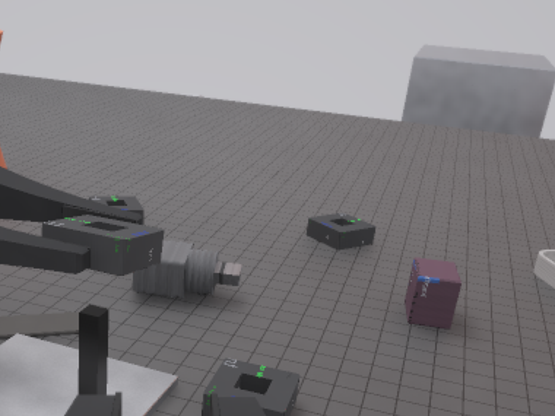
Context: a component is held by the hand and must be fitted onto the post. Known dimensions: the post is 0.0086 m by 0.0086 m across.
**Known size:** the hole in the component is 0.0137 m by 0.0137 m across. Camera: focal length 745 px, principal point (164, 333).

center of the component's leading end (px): (101, 260)
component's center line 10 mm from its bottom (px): (104, 234)
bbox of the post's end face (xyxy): [78, 304, 109, 317]
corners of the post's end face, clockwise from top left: (78, 312), (89, 304), (109, 309), (98, 317)
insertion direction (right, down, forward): [-0.06, 0.89, 0.45]
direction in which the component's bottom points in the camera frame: [-0.12, 0.95, 0.30]
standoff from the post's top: 21.5 mm
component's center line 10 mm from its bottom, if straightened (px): (102, 235)
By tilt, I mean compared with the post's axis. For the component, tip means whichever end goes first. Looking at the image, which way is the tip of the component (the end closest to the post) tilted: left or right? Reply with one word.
left
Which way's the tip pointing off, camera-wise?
Toward the camera.
